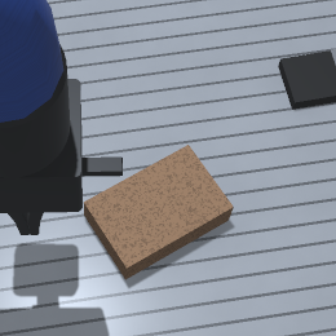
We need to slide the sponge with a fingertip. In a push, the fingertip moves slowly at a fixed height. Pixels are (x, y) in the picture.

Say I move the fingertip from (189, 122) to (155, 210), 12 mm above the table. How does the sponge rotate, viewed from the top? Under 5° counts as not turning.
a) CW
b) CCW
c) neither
a
